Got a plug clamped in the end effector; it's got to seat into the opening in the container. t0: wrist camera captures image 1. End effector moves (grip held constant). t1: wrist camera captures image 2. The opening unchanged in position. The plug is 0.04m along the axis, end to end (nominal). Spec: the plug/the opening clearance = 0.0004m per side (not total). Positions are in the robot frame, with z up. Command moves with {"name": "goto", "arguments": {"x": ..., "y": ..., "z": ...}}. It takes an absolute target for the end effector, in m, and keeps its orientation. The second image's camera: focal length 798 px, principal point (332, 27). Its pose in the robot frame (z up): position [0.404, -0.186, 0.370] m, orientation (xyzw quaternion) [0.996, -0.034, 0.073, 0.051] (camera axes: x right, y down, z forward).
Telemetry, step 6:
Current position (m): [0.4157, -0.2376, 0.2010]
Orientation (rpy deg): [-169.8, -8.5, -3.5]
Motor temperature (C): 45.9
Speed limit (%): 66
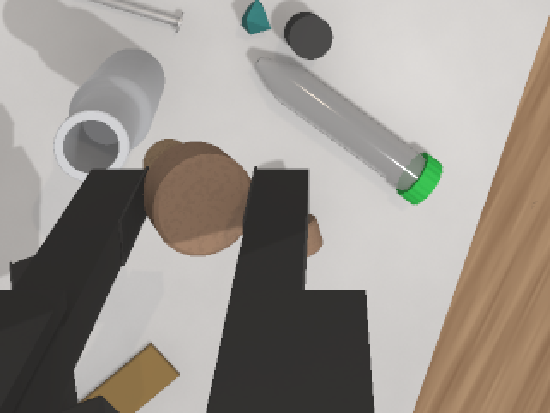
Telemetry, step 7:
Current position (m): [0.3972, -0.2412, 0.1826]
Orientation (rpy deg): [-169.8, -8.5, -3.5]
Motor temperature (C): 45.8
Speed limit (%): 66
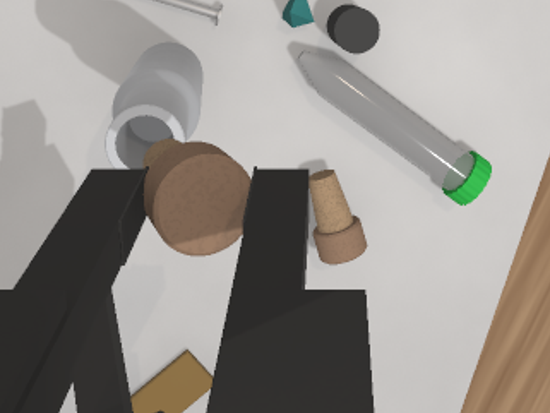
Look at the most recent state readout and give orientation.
[-169.8, -8.5, -3.5]
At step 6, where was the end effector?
[0.4157, -0.2376, 0.2010]
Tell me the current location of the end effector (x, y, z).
[0.3972, -0.2412, 0.1826]
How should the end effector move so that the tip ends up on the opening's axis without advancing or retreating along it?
{"name": "goto", "arguments": {"x": 0.3891, "y": -0.2420, "z": 0.1826}}
